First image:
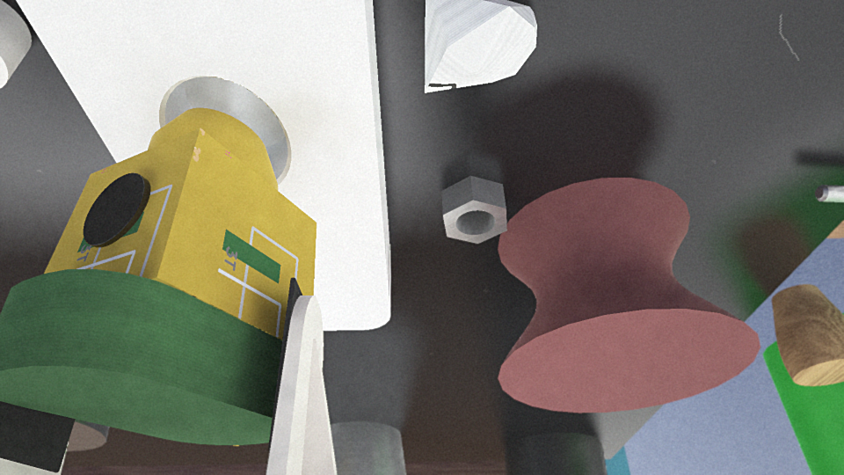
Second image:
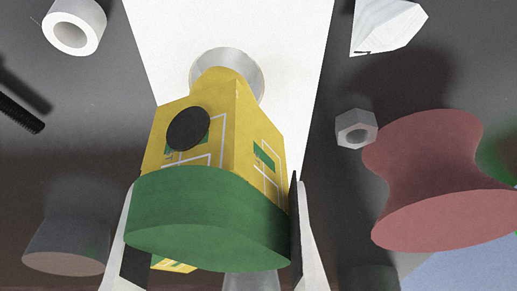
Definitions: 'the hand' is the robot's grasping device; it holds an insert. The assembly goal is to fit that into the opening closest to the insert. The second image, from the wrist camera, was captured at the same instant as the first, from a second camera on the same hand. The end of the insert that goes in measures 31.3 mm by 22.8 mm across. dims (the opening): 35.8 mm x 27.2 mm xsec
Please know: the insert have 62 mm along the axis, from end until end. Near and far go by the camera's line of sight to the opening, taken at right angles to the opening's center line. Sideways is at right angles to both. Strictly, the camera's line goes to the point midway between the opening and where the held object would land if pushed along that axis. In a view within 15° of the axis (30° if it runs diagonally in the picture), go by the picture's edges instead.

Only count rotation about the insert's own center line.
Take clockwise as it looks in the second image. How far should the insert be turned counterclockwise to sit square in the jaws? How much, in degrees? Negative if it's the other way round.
-26.9
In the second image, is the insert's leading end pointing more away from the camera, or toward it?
away
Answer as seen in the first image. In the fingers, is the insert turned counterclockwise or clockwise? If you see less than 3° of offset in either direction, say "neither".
counterclockwise
